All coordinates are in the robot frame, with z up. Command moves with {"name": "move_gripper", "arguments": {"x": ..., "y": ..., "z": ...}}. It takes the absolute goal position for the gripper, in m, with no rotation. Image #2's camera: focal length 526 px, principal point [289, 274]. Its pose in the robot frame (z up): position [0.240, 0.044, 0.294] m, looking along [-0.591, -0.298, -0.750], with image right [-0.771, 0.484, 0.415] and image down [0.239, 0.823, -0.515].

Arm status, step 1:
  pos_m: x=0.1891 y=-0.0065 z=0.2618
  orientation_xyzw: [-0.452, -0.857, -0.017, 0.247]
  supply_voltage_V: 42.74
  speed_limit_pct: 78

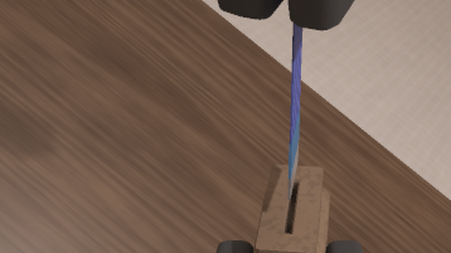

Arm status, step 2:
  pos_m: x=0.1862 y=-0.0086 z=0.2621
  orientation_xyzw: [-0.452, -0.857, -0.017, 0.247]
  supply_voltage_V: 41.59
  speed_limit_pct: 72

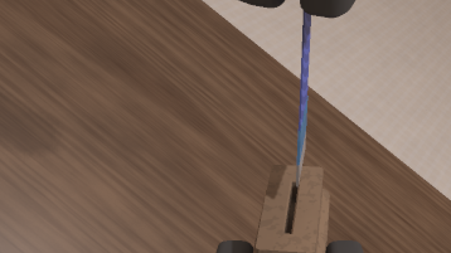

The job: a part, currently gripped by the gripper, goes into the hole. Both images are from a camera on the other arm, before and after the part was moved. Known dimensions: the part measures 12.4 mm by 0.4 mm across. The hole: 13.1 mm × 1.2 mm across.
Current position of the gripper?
x=0.1862 y=-0.0086 z=0.2621

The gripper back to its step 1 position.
{"name": "move_gripper", "arguments": {"x": 0.1891, "y": -0.0065, "z": 0.2618}}

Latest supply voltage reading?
41.59 V
